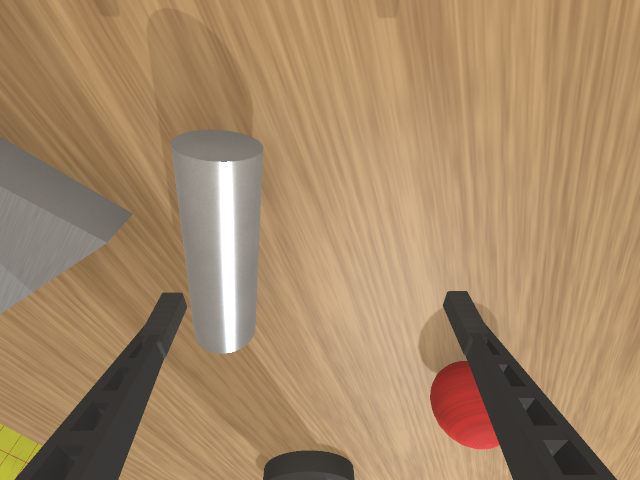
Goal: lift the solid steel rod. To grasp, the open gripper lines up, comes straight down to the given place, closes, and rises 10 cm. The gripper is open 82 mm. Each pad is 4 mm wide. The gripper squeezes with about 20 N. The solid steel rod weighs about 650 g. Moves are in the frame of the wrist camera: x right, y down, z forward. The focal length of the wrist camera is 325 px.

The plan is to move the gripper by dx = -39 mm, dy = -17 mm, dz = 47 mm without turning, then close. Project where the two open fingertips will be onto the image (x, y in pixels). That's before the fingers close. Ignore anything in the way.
(143, 244) and (320, 243)

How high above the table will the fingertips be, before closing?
12 mm

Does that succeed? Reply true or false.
true

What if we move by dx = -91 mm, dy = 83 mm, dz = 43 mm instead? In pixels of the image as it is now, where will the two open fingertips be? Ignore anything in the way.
(20, 467) and (204, 465)

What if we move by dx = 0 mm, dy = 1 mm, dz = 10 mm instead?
(197, 298) and (433, 296)

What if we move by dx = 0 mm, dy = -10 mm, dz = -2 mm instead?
(182, 267) and (446, 266)

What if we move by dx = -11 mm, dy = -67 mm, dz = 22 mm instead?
(181, 113) and (393, 114)

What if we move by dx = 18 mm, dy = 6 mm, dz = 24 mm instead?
(256, 302) and (465, 301)

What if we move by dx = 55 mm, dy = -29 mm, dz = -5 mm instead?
(363, 207) and (633, 206)

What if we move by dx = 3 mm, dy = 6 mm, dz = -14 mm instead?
(174, 329) and (473, 327)
